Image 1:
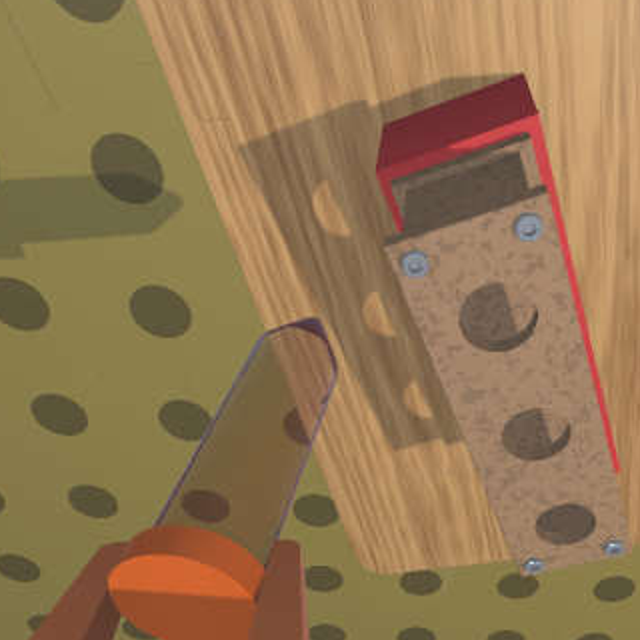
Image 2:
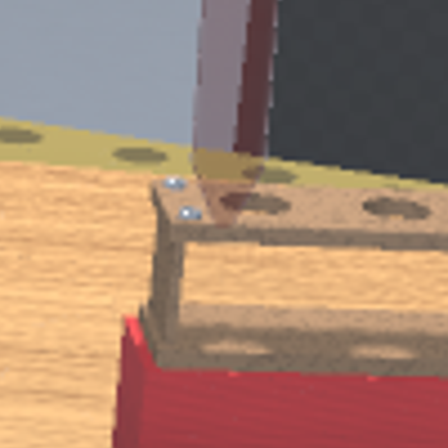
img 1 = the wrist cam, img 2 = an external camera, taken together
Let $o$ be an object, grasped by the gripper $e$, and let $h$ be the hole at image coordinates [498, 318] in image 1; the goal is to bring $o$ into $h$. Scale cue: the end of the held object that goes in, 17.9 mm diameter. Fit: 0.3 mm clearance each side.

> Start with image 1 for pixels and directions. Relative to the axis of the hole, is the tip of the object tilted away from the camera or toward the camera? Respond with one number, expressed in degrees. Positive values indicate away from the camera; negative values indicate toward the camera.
+1
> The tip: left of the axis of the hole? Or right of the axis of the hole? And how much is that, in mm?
42.1 mm left
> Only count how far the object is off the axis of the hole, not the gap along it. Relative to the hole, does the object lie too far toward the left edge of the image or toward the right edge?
It lies too far toward the left edge.
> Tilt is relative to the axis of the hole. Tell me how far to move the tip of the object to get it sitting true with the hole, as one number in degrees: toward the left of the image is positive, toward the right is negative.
6°
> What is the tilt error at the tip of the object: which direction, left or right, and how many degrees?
Right, 6°
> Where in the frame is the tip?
(313, 325)
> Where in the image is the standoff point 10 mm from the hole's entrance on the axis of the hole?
(501, 342)
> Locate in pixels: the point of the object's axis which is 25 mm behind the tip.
(283, 389)
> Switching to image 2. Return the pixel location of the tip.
(223, 225)
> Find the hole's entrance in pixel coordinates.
(255, 203)
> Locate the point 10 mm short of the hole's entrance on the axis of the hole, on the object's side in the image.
(259, 166)
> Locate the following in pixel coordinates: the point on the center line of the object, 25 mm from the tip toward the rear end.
(230, 129)
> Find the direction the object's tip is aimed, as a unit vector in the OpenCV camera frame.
[-0.02, 0.86, 0.51]
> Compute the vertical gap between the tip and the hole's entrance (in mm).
6.4
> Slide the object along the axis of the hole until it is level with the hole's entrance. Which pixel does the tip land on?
(220, 250)
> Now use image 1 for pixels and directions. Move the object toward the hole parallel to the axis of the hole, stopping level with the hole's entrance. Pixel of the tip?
(316, 310)
